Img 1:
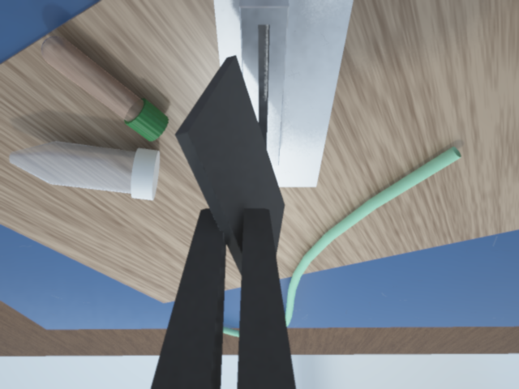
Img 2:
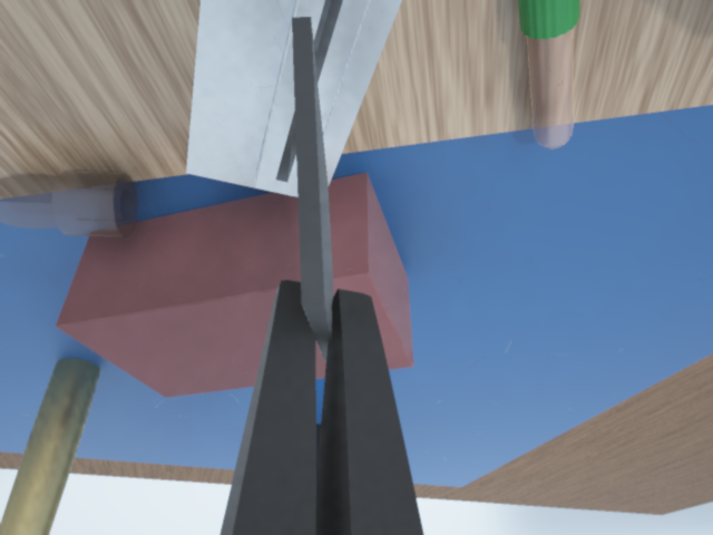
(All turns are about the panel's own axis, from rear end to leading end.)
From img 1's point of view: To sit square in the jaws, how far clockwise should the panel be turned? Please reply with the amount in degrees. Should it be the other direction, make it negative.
16.8

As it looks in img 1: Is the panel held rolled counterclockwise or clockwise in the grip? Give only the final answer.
Counterclockwise

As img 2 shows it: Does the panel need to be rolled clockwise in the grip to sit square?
Yes
